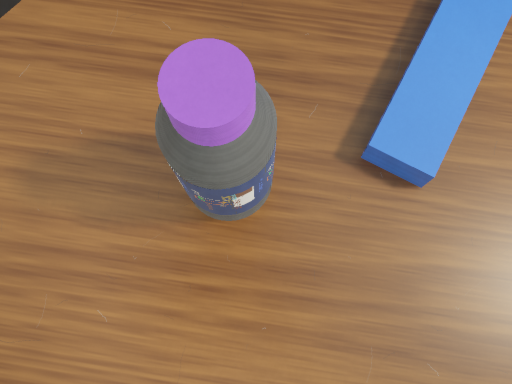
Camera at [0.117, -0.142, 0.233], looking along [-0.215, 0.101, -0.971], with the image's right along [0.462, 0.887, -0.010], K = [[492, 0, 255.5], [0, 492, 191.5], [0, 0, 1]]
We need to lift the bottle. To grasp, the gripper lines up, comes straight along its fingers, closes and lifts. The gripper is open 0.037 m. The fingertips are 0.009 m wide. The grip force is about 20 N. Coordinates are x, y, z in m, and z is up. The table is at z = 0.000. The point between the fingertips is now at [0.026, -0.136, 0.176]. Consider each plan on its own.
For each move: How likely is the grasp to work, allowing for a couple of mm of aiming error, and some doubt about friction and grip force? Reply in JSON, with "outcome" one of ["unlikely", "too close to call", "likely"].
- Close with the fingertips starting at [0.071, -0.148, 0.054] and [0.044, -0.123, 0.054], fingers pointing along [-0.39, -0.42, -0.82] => {"outcome": "unlikely"}
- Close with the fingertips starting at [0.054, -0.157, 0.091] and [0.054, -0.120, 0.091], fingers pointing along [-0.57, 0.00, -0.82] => {"outcome": "unlikely"}
